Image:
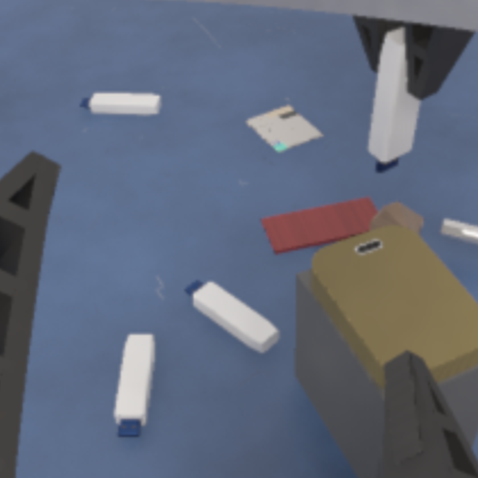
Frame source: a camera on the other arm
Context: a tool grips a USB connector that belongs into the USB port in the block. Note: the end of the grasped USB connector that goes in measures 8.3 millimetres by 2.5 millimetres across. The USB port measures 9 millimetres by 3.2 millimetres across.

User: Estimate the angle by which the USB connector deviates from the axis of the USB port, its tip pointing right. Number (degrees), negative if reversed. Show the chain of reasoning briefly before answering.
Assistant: Tip at [386, 167]
30 mm back along its center line: [399, 86]
If it were straight, that would be at [394, 80]
The difference has a component of 5.5 px right
At about 3.72 px/mm, that's 5.5 / 3.72 = 1.5 mm
Its tail end leans asin(1.5 / 30) = 3° that way, so its tip points left
Answer: -3
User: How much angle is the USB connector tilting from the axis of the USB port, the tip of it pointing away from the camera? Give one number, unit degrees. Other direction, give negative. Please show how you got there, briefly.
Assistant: Tip at [386, 167]
30 mm back along its center line: [399, 86]
If it were straight, that would be at [394, 80]
The difference has a component of 4.7 px toward the camera
At about 1.91 px/mm, that's 4.7 / 1.91 = 2.5 mm
Its tail end leans asin(2.5 / 30) = 5° that way, so its tip points away from the camera
Answer: 5
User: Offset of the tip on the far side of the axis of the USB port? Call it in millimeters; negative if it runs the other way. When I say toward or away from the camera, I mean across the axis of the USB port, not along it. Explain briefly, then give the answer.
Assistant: Tip at [386, 167], USB port at [369, 246]
Gap along the axis ≈ 39.6 mm
Pushed straight in, it lands at [376, 263]
Its miss has a component of 15.3 px toward the camera
Scale that way ≈ 2.09 px/mm
Offset = 15.3 / 2.09 = 7.3 mm
Answer: -7.3
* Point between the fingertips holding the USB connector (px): [403, 81]
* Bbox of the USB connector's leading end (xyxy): [374, 160, 397, 174]
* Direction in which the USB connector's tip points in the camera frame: [-0.01, 0.62, 0.79]
